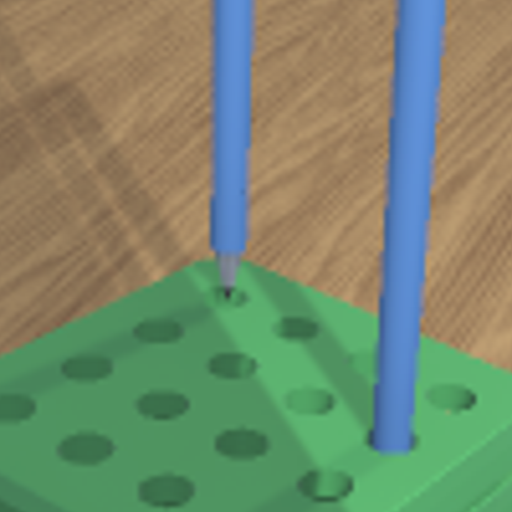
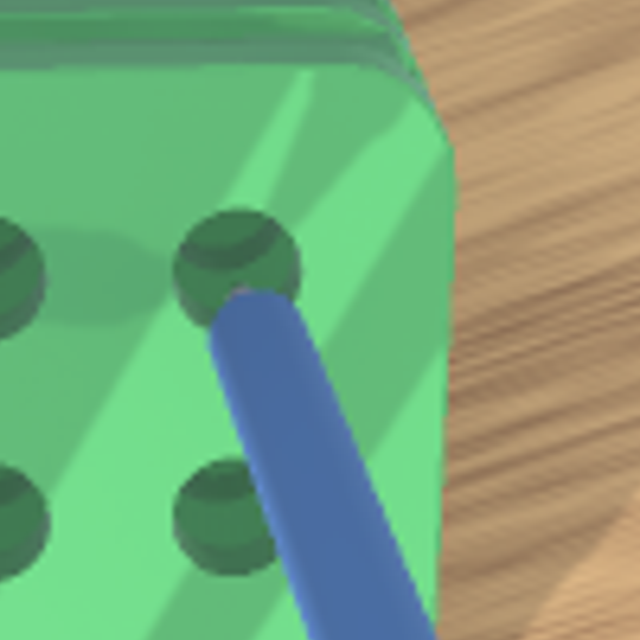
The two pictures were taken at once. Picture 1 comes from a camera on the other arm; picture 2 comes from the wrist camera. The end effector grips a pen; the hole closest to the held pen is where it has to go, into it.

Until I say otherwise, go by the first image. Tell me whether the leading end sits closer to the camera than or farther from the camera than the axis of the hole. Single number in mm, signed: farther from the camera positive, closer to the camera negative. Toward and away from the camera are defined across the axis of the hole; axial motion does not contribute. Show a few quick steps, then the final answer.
The first image: leading end at (227, 298), hole at (223, 297)
The second image: leading end at (238, 288), hole at (237, 273)
Let g be the gap along the axis, d the offset away from the first image's camera, and s the offset to the right in the first image
s ≈ 0.8 mm
In the first image it looks -0.2 mm out along the axis: 0.88 g + 0.47 d = -0.2
In the second image it looks -0.2 mm across the axis (right is positive): 0.88 d + 0.48 s = -0.2
Solving: g = 0.1 mm, d = -0.7 mm
So: -0.7

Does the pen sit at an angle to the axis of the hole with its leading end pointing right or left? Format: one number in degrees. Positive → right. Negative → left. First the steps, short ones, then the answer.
Leading end at (227, 298)
50 mm back along its center line: (232, 48)
If it were straight, that would be at (223, 50)
The difference has a component of 9.4 px right
At about 5.57 px/mm, that's 9.4 / 5.57 = 1.7 mm
Its back end leans asin(1.7 / 50) = 2° that way, so its leading end points left
So: -2

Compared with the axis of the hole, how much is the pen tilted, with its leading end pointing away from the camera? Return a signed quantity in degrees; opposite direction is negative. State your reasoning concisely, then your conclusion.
If it were straight, the pen would be seen about 62° from end-on
It's seen about 64° from end-on
Its back end leans 64 - 62 = 2° farther from the camera, so its leading end points closer to the camera
So: -2

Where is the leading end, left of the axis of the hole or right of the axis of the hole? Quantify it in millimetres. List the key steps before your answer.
Leading end at (227, 298), hole at (223, 297)
Gap along the axis ≈ 0.2 mm
Pushed straight in, it lands at (227, 299)
Its miss has a component of 3.8 px right
Scale that way ≈ 4.97 px/mm
Offset = 3.8 / 4.97 = 0.8 mm
So: right, 0.8 mm
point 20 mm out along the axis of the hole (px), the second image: (259, 368)
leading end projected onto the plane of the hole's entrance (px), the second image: (238, 287)
